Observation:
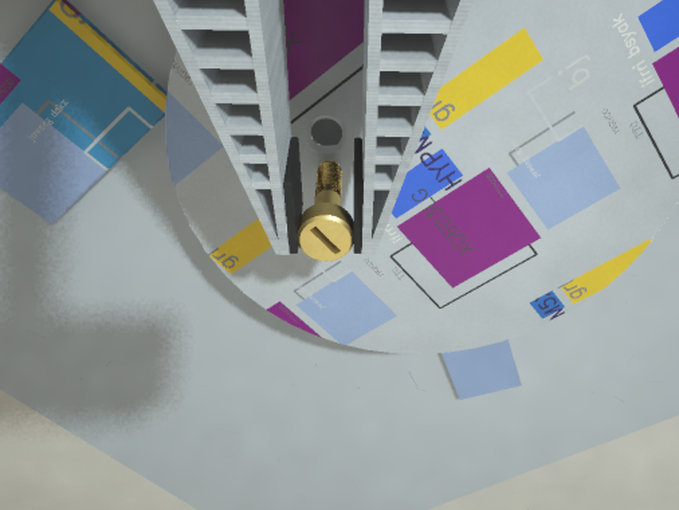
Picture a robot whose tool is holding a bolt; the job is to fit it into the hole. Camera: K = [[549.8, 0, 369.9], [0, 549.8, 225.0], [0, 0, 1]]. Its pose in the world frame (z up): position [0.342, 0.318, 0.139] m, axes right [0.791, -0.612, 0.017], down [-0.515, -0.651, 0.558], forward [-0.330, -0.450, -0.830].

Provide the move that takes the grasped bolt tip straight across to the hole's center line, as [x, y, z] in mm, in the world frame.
[5.0, 7.2, 0.0]
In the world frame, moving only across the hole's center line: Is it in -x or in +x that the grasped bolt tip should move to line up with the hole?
+x
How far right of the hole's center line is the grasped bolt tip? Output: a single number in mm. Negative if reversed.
+1.7
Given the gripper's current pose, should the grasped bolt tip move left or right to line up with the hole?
left
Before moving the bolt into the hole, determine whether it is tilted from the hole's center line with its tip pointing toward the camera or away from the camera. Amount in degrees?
toward, 0.4°
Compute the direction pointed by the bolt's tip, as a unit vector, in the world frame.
[-0.01, 0.02, -1.00]
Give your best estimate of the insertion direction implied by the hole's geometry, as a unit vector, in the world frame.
[0.00, 0.00, -1.00]
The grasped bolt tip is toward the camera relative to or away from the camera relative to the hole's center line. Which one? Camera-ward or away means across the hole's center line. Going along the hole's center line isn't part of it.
away
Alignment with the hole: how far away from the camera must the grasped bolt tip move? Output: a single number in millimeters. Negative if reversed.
-8.6
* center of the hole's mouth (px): (326, 134)
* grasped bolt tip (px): (329, 170)
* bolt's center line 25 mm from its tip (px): (326, 229)
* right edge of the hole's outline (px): (342, 136)
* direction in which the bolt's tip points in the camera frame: [-0.03, -0.56, 0.82]
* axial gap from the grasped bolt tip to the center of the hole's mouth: 1.3 mm
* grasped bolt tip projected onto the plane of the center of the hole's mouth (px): (329, 168)
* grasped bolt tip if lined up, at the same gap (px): (326, 137)
